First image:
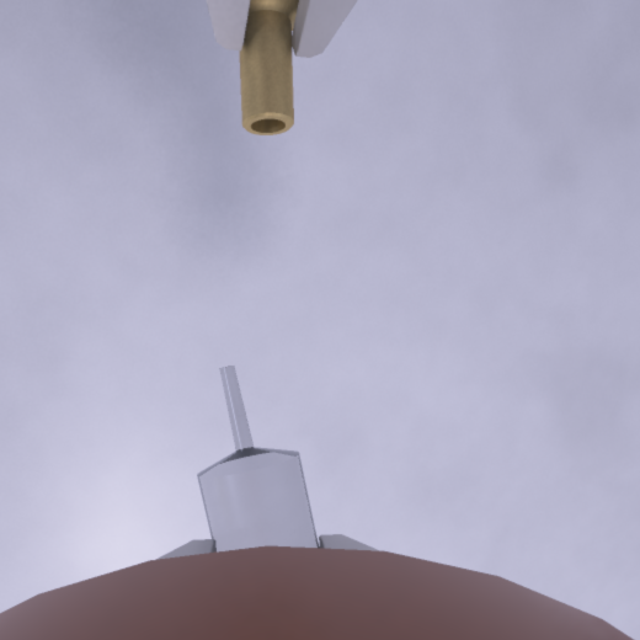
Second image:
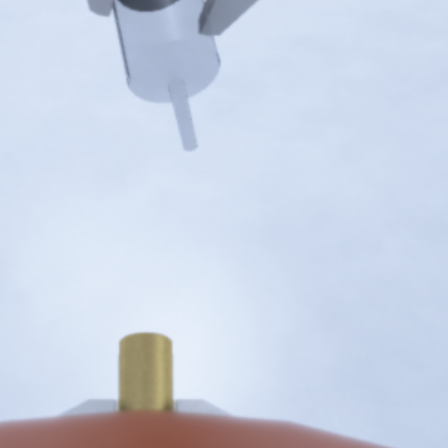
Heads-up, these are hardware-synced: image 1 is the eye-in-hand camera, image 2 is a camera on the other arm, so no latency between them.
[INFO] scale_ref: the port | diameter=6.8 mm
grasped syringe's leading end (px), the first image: (226, 366)
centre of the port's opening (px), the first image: (268, 126)
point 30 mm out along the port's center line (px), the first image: (273, 285)
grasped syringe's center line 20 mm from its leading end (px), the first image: (248, 463)
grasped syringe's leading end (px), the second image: (190, 147)
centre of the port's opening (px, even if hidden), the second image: (145, 341)
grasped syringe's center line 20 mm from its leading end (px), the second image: (173, 73)
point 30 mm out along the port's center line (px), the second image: (145, 203)
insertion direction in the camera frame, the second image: [0.00, 0.91, -0.42]
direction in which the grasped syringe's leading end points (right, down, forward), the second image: [0.17, 0.91, -0.37]
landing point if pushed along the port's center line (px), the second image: (196, 345)
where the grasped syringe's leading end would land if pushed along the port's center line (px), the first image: (216, 127)
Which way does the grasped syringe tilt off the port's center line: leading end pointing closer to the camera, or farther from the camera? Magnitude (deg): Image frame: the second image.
3° farther
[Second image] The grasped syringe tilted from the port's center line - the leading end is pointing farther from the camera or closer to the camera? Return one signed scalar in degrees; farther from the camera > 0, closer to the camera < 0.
3
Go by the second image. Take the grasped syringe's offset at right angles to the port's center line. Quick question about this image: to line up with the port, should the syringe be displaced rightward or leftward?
It should be displaced leftward.
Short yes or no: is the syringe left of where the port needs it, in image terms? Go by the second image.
No
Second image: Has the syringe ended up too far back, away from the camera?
Yes
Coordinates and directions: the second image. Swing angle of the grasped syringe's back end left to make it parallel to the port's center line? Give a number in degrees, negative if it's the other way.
-10
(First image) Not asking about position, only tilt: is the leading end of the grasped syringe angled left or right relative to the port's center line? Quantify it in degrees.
10° left
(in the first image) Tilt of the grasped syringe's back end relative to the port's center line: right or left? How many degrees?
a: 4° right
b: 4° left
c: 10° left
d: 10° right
d
